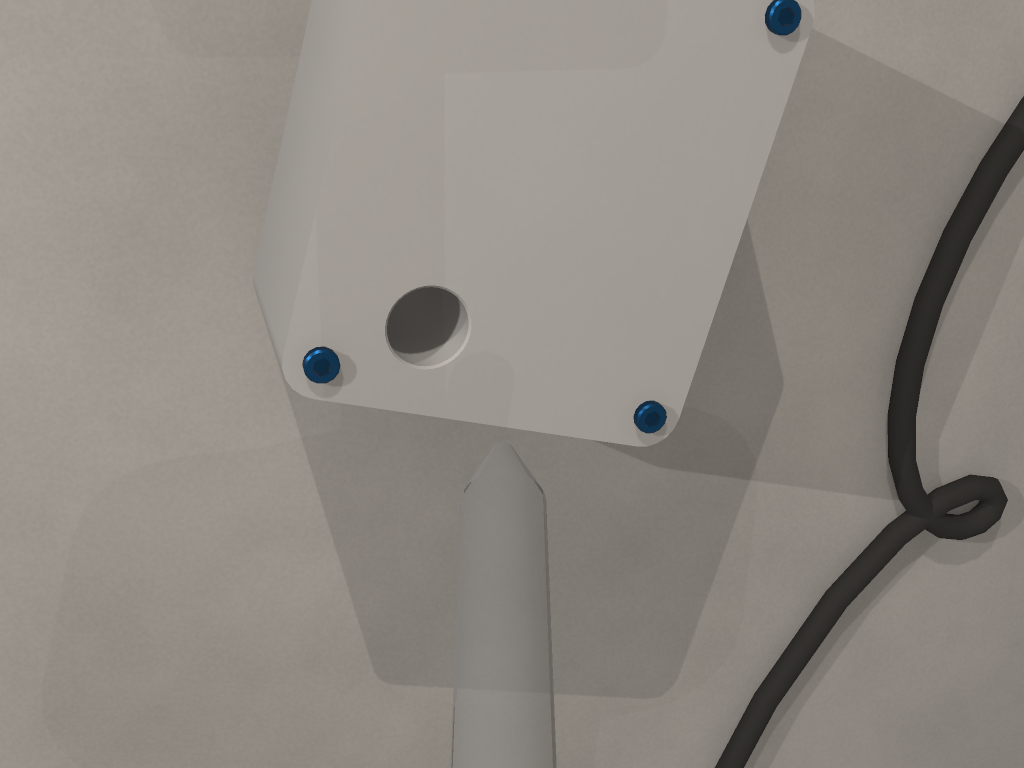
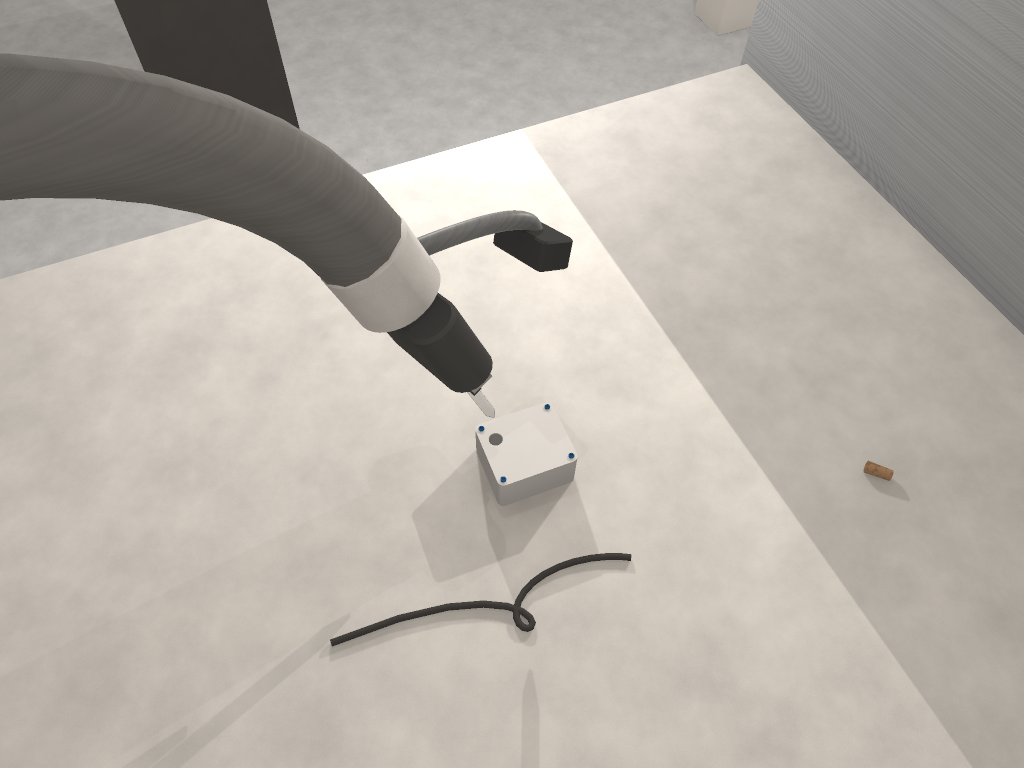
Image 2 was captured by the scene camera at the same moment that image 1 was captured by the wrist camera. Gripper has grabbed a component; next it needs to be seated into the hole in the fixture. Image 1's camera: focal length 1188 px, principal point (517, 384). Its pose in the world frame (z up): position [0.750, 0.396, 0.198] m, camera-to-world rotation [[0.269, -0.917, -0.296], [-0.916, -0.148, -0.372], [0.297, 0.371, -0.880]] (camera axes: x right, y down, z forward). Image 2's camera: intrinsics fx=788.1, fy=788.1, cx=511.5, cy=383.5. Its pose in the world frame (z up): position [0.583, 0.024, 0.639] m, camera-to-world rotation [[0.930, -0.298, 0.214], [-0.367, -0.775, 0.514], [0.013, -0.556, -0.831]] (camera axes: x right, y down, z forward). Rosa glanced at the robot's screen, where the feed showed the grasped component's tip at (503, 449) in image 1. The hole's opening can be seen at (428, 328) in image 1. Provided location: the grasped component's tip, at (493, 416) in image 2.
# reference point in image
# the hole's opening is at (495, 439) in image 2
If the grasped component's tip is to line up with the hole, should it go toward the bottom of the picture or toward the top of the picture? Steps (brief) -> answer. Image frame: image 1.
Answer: Tip at (503, 449), hole at (428, 328)
Gap along the axis ≈ 38.6 mm
Pushed straight in, it lands at (426, 337)
Its miss has a component of 9.5 px toward the bottom of the picture
Scale that way ≈ 6.49 px/mm
Offset = 9.5 / 6.49 = 1.5 mm
So: Up
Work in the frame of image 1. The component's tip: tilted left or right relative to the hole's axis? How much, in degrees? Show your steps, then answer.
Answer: Tip at (503, 449)
30 mm back along its center line: (503, 661)
If it were straight, that would be at (594, 583)
The difference has a component of 83.1 px left
At about 10.08 px/mm, that's 83.1 / 10.08 = 8.2 mm
Its tail end leans asin(8.2 / 30) = 16° that way, so its tip points right
So: Right, 16°
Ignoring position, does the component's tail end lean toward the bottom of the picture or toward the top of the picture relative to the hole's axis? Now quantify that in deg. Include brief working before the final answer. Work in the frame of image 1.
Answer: Tip at (503, 449)
30 mm back along its center line: (503, 661)
If it were straight, that would be at (594, 583)
The difference has a component of 77.5 px toward the bottom of the picture
At about 8.83 px/mm, that's 77.5 / 8.83 = 8.8 mm
Its tail end leans asin(8.8 / 30) = 17° that way, so its tip points toward the top of the picture
So: Down, 17°
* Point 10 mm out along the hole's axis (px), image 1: (445, 352)
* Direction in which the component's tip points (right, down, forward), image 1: [-0.01, -0.64, 0.77]
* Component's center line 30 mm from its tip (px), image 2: (478, 397)
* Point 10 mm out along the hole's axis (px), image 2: (495, 433)
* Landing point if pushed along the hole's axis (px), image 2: (494, 439)
